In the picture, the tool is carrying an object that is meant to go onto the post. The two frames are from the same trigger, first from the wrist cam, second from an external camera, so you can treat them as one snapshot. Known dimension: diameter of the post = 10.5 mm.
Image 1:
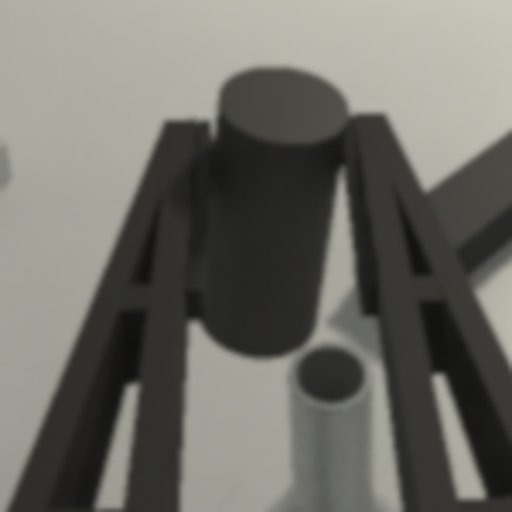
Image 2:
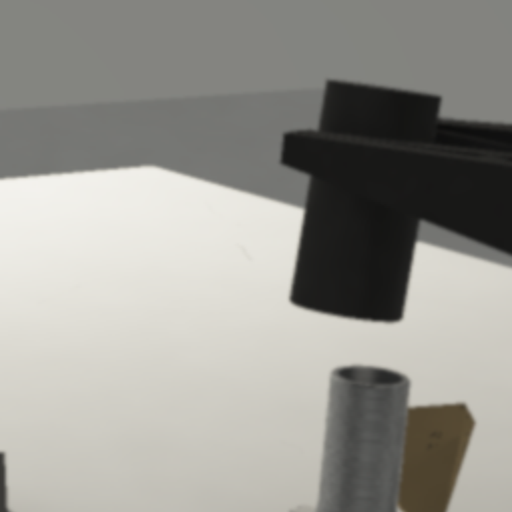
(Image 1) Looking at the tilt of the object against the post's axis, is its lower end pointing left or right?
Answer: left
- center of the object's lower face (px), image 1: [256, 312]
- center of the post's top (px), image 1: [330, 374]
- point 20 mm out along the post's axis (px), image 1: [327, 241]
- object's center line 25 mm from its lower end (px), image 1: [279, 135]
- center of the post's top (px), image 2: [370, 375]
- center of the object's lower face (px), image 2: [345, 311]
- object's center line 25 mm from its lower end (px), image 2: [378, 120]
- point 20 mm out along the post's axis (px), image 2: [385, 230]
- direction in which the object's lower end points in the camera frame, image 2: [-0.14, 0.98, 0.13]
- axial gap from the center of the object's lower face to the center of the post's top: 10.4 mm
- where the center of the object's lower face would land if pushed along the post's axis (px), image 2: [337, 388]
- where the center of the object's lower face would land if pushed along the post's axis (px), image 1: [259, 379]
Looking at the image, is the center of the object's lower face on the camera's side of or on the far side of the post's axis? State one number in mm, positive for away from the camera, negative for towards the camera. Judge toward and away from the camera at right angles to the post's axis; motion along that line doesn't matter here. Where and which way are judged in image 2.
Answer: -7.6
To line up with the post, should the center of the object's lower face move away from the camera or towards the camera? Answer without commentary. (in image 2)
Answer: away
